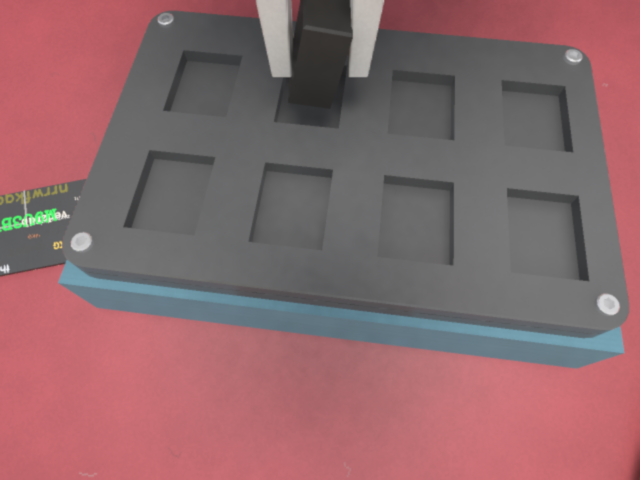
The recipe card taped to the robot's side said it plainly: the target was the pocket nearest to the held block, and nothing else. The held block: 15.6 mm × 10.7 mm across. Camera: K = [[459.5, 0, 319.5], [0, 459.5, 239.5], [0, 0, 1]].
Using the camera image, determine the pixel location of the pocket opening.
[311, 92]

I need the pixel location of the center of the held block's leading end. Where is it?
[309, 84]

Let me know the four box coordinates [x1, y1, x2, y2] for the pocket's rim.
[273, 59, 347, 128]

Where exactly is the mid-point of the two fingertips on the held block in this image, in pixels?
[319, 54]

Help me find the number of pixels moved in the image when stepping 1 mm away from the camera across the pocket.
2.8

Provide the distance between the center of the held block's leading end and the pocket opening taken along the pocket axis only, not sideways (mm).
6.7 mm

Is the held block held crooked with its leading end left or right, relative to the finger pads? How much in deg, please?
left, 11.7 deg

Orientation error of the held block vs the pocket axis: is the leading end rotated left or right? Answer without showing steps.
left

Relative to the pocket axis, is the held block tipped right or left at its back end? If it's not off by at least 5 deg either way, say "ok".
right

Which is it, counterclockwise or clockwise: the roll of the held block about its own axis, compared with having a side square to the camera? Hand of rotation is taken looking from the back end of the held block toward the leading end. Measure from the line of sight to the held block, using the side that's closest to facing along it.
counterclockwise

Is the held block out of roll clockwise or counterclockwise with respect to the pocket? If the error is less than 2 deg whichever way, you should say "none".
counterclockwise

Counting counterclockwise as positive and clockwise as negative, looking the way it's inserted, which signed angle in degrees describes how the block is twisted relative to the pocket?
7.3°

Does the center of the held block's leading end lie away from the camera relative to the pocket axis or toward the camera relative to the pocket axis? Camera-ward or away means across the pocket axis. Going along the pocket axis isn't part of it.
toward

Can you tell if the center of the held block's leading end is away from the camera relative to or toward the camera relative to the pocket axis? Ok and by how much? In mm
toward, 3.3 mm

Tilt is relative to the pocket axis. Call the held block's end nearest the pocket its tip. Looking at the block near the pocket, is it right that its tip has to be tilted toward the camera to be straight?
No

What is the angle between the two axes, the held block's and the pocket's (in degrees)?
12.0 deg
